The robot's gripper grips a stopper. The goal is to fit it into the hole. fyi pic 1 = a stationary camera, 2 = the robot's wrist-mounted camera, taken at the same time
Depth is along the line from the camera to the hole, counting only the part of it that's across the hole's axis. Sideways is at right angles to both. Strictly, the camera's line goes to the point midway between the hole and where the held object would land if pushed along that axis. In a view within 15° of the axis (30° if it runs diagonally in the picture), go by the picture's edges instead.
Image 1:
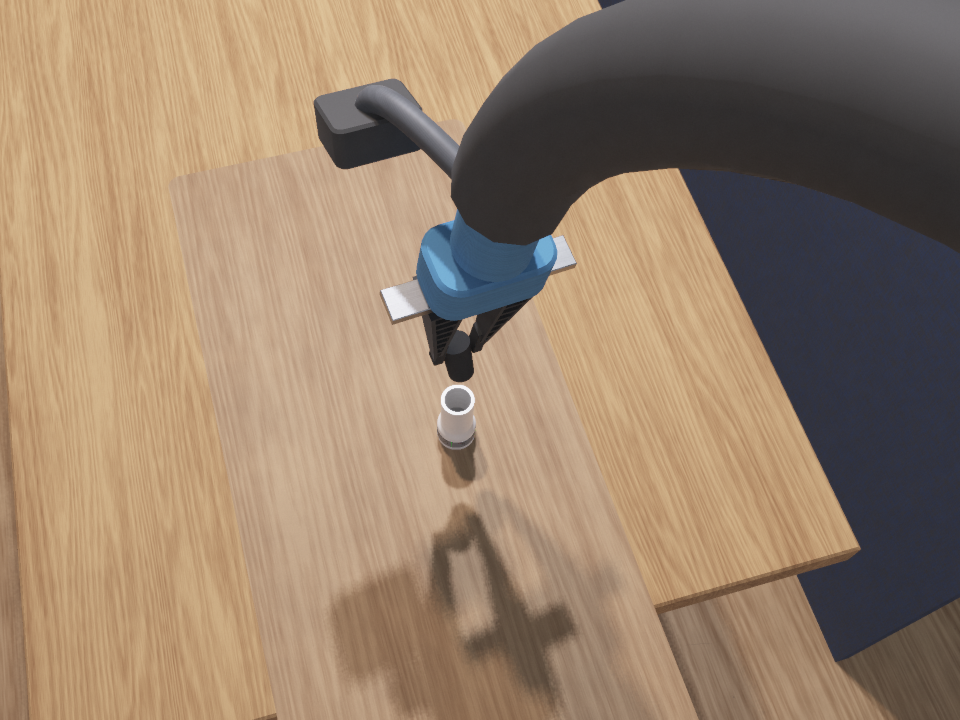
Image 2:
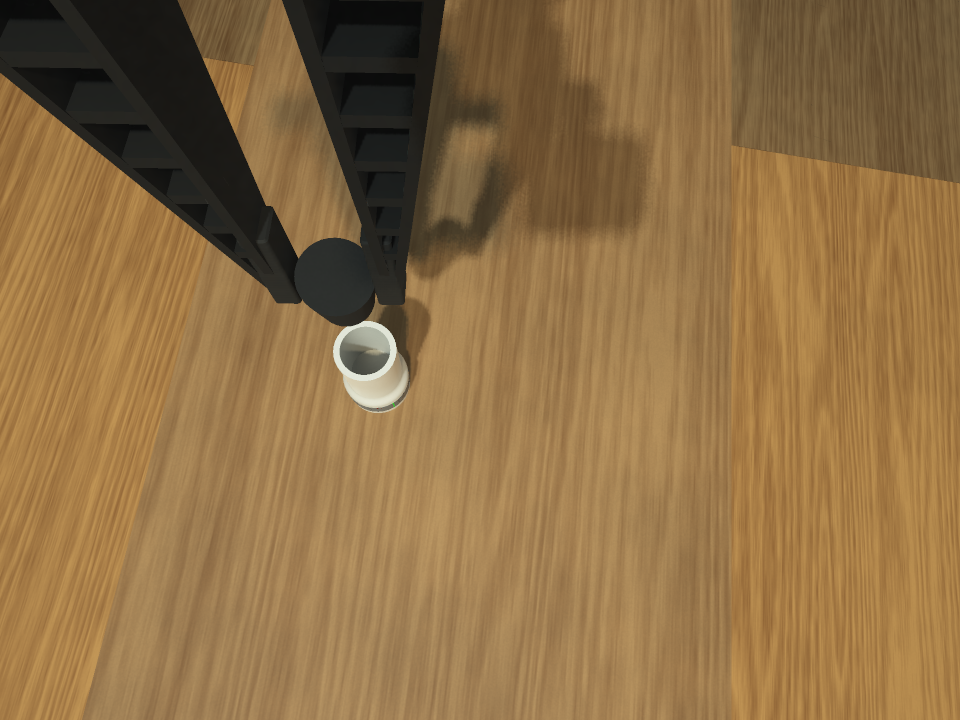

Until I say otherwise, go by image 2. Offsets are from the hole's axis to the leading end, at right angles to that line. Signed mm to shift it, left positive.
1.1 mm

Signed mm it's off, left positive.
-1.1 mm

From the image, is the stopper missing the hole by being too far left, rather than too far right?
No

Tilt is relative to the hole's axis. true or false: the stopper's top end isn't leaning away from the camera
true

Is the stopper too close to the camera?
No.

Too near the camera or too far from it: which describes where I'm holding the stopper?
Too far from it.
